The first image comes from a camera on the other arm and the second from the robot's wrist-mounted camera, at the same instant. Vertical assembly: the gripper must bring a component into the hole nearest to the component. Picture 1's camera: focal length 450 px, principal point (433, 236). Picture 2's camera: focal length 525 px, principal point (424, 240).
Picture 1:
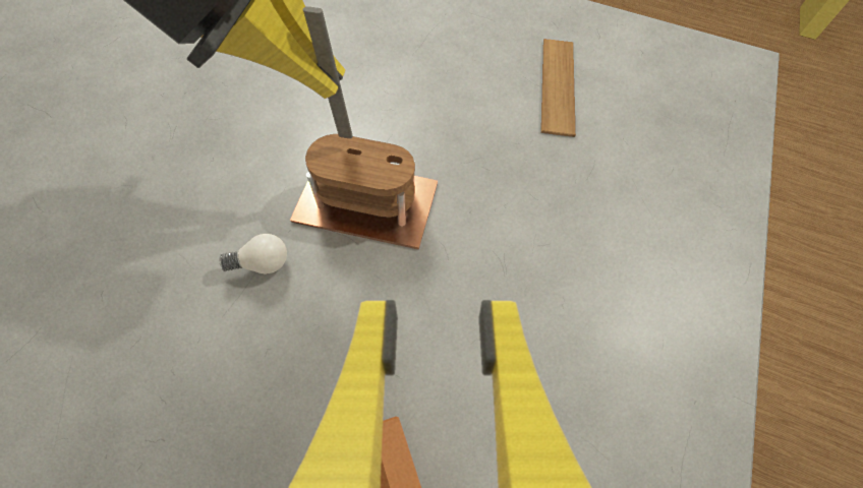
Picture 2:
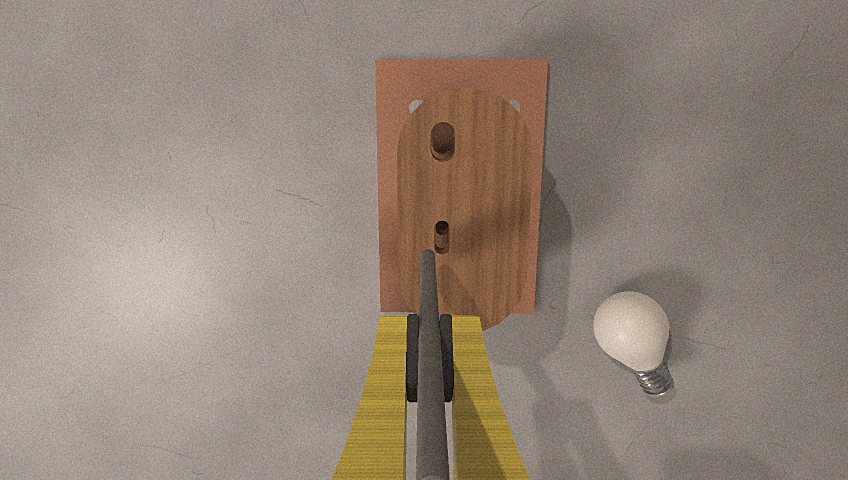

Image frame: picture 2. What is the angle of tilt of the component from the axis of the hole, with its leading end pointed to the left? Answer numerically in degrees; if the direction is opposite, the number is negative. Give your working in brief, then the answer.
Leading end at (427, 265)
50 mm back along its center line: (429, 355)
If it were straight, that would be at (420, 346)
The difference has a component of 9.6 px to the right
At about 5.53 px/mm, that's 9.6 / 5.53 = 1.7 mm
Its tail end leans asin(1.7 / 50) = 2° that way, so its leading end points to the left
=> 2
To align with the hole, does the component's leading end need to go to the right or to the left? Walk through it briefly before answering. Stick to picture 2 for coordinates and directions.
Leading end at (427, 265), hole at (442, 237)
Gap along the axis ≈ 9.1 mm
Pushed straight in, it lands at (428, 256)
Its miss has a component of 13.4 px to the left
Scale that way ≈ 3.47 px/mm
Offset = 13.4 / 3.47 = 3.9 mm
=> right
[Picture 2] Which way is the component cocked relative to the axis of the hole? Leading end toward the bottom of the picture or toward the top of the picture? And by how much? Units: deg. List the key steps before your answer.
Leading end at (427, 265)
50 mm back along its center line: (429, 355)
If it were straight, that would be at (420, 346)
The difference has a component of 8.8 px toward the bottom of the picture
At about 5.08 px/mm, that's 8.8 / 5.08 = 1.7 mm
Its tail end leans asin(1.7 / 50) = 2° that way, so its leading end points toward the top of the picture
=> 2° up
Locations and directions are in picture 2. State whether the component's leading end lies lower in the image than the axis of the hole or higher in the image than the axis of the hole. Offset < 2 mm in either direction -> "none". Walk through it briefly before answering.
Leading end at (427, 265), hole at (442, 237)
Gap along the axis ≈ 9.1 mm
Pushed straight in, it lands at (428, 256)
Its miss has a component of 19.1 px toward the bottom of the picture
Scale that way ≈ 3.35 px/mm
Offset = 19.1 / 3.35 = 5.7 mm
=> lower
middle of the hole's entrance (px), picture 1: (354, 151)
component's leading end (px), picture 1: (345, 136)
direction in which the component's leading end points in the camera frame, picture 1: [0.01, 0.49, 0.87]
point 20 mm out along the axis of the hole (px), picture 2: (441, 256)
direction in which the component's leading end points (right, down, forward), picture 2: [0.00, -0.28, 0.96]
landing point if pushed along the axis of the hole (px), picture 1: (347, 145)
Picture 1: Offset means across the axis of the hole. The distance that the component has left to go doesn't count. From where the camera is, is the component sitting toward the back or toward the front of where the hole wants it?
back
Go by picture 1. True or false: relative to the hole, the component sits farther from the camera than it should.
True
